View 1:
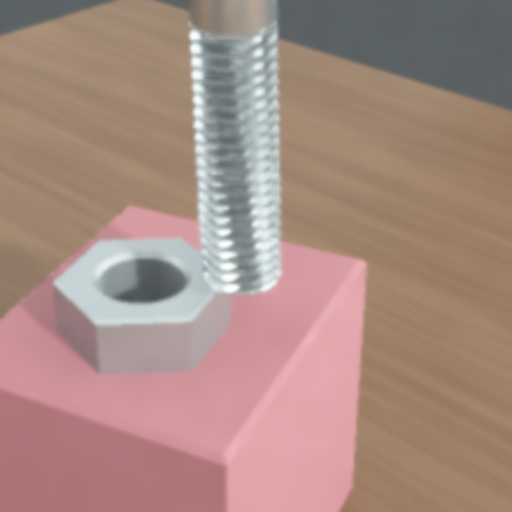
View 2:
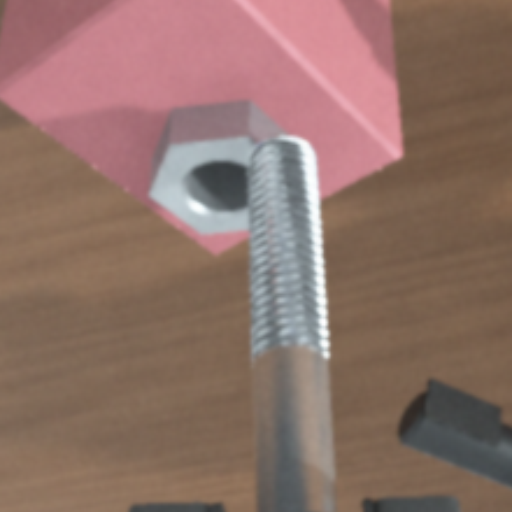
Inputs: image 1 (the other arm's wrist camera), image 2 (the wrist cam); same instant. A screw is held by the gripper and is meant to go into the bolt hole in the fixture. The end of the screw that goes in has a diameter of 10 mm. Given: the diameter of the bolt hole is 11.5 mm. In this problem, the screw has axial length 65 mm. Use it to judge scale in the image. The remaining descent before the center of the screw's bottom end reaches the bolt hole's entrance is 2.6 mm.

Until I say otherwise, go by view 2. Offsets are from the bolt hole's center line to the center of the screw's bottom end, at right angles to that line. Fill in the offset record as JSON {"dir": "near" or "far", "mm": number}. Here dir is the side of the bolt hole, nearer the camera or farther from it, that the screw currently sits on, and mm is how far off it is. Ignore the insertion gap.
{"dir": "near", "mm": 10.3}
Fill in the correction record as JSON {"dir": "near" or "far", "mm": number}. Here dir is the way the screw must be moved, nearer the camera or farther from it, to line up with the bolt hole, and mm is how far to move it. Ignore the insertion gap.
{"dir": "far", "mm": 10.3}
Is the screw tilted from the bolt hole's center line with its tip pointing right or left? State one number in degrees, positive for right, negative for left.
-1.6
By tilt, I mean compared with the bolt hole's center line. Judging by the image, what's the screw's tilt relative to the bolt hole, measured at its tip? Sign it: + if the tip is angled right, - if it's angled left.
-1.6°
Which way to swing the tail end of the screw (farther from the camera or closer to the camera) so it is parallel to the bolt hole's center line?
closer
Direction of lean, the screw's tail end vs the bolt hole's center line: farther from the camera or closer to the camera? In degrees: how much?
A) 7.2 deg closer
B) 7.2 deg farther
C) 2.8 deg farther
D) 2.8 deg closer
C
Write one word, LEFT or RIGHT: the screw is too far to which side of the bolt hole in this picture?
RIGHT
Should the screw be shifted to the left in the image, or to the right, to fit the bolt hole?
It should be shifted to the left.
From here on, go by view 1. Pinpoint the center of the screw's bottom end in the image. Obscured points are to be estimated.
(241, 275)
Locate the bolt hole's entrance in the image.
(141, 276)
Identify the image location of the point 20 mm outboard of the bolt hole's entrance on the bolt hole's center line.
(136, 137)
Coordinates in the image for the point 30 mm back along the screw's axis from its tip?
(234, 54)
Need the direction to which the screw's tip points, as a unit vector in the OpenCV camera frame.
[0.07, 0.88, 0.47]
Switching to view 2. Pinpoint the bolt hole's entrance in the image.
(223, 190)
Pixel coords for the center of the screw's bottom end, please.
(281, 156)
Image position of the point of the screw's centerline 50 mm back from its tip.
(295, 478)
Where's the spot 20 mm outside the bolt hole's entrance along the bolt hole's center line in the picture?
(220, 296)
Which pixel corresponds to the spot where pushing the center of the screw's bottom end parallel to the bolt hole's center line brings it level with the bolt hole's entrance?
(281, 143)
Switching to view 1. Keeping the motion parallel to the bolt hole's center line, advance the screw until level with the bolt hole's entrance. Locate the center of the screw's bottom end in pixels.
(241, 292)
